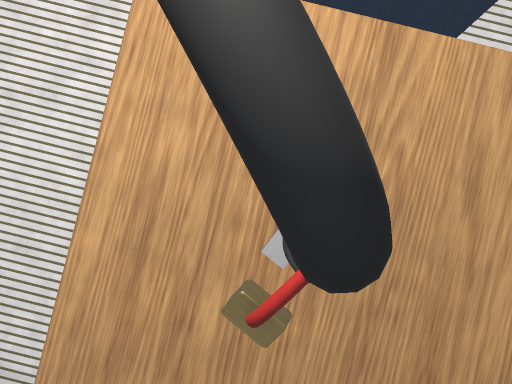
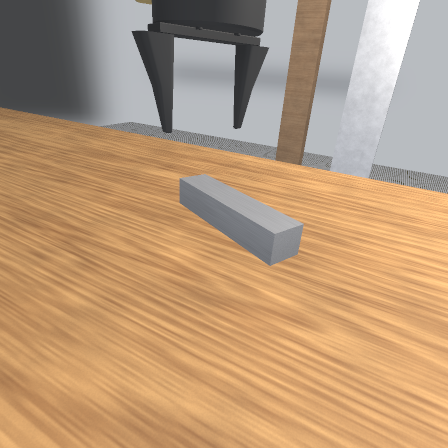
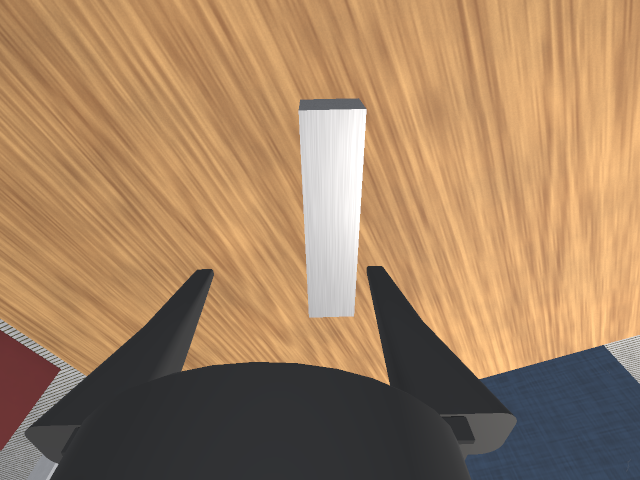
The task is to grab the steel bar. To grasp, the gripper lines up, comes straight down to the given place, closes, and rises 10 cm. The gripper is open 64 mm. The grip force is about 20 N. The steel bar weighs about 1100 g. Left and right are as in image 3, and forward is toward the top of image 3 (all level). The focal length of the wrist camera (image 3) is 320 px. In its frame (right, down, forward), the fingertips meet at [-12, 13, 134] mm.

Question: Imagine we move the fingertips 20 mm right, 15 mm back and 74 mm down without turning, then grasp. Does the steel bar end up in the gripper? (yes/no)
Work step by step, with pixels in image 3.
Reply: Open fingertips: [278, 217] and [378, 215]
Their height above the table: 15 mm
Way in: clear.
The fingers overlap it by 14 mm from their tips.
Width at the pads: 32 mm
Once gripped, the pads press on it head-on.
Weight: about 1100 g
Center of mass: [330, 222], 6 mm horizontally from the middle of where it's gripped
The pads can hold that.
Answer: yes

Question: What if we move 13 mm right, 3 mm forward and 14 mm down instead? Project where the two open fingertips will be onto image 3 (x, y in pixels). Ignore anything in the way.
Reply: [250, 247] and [391, 244]

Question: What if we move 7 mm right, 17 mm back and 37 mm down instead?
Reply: [250, 252] and [367, 250]
